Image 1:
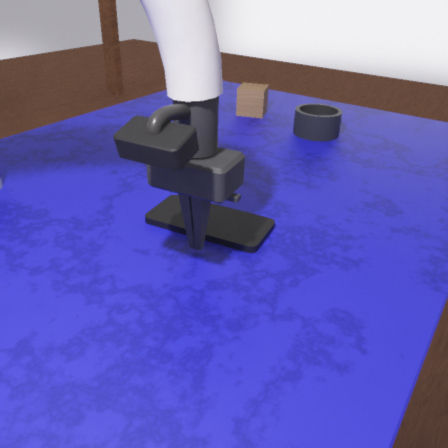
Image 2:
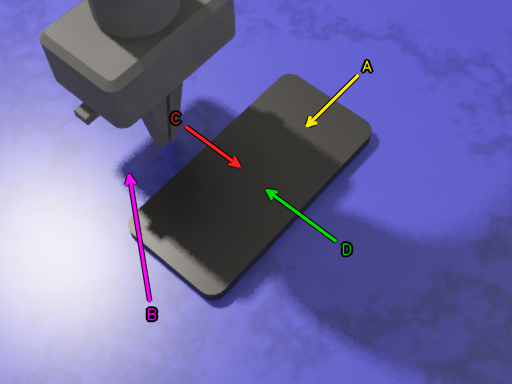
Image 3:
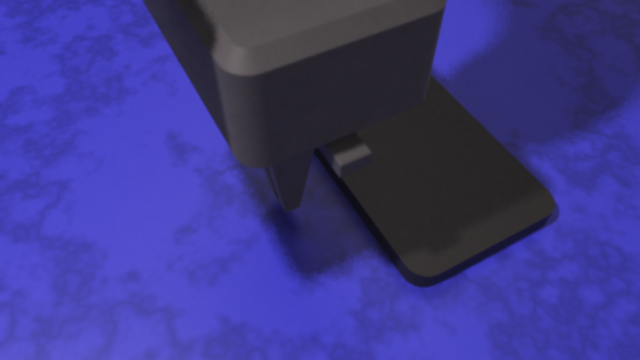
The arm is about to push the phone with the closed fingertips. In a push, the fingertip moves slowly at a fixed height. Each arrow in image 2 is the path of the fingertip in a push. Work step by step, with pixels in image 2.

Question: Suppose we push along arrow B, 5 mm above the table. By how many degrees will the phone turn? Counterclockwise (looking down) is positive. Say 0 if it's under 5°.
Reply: Center of mass: (254, 178)
Path: (149, 300) to (129, 175)
Looking along the push, its line passes 76 mm left of the center of mass.
Pushing on the left turns it clockwise.
Answer: -26
